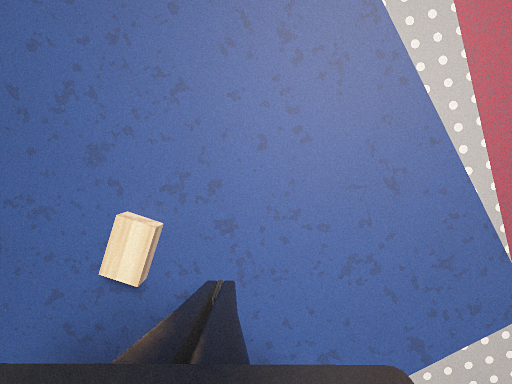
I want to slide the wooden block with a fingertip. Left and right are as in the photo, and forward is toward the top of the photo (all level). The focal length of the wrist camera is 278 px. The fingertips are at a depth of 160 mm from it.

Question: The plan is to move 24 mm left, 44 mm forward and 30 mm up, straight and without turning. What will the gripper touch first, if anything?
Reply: Nothing
